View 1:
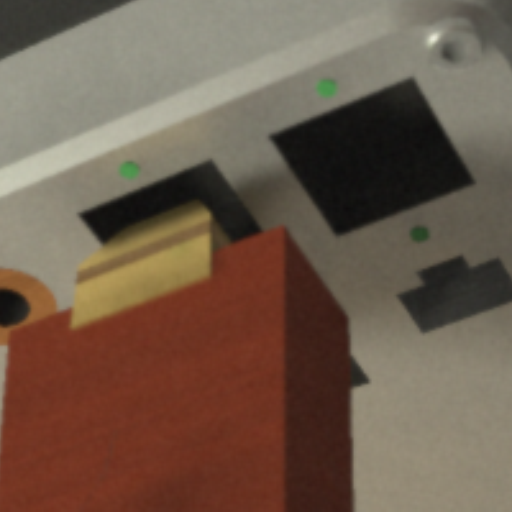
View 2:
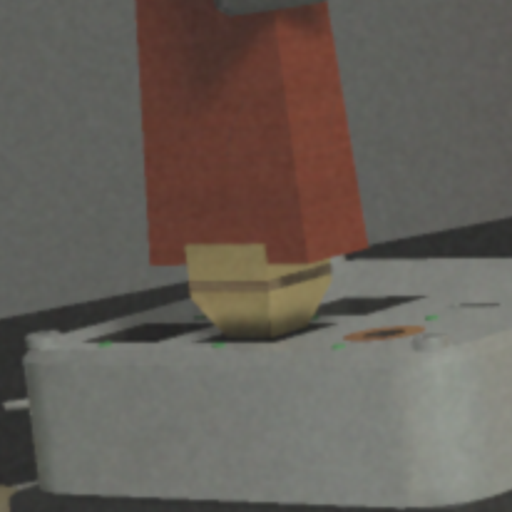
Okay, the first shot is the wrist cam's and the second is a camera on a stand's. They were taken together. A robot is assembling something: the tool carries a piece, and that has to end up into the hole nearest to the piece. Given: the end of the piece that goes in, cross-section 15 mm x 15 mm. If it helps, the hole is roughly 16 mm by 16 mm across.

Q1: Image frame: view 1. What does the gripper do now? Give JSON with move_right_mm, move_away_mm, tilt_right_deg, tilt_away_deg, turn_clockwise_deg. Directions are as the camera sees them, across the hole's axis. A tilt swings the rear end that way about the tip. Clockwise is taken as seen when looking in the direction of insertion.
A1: {"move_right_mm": -0.1, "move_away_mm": -0.3, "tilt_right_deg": 0, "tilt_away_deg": 0, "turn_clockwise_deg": 0}
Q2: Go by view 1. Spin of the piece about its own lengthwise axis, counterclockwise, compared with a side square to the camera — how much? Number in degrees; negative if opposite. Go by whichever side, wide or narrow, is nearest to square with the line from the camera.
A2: 30
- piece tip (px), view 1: [181, 239]
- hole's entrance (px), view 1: [180, 236]
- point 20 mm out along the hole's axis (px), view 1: [176, 396]
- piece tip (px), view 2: [266, 331]
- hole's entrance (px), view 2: [264, 333]
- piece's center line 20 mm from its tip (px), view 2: [251, 197]
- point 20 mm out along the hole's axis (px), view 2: [249, 198]
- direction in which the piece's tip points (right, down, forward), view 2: [0.12, 0.96, 0.25]
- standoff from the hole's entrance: 0 mm
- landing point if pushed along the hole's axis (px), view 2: [266, 332]
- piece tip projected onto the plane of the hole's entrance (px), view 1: [181, 238]
